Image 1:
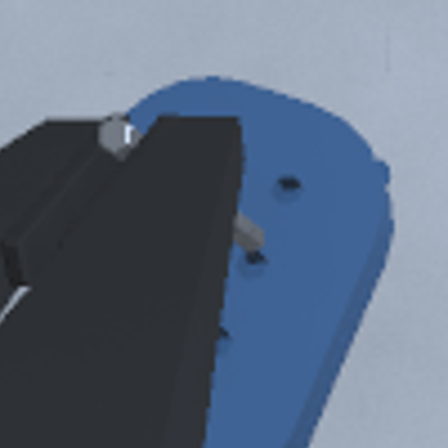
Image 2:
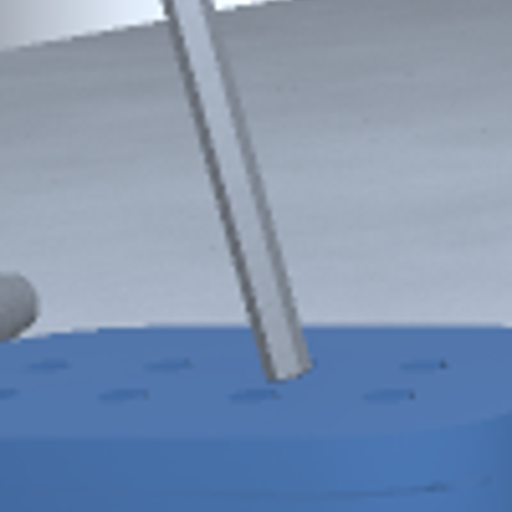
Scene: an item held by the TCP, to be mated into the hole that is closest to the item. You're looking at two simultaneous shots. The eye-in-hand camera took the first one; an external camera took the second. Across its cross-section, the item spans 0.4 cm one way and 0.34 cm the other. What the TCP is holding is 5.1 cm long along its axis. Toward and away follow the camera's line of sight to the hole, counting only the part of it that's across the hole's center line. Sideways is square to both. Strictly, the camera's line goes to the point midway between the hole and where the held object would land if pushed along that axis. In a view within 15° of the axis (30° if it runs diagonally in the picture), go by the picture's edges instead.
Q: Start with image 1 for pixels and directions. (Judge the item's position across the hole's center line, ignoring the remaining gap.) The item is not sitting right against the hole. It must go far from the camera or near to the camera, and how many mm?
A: Near to the camera, by 2.5 mm.
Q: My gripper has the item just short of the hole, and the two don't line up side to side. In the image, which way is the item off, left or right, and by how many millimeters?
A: Right, 1.9 mm
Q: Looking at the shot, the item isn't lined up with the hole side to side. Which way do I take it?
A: Left
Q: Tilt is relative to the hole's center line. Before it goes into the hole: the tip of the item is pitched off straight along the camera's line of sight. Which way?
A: Away from the lens
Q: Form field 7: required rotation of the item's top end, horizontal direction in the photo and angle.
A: Right, 8°
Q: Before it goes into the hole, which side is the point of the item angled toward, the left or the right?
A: It's angled toward the right.
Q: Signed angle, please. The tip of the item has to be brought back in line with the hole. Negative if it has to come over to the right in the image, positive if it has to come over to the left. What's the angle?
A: 8°
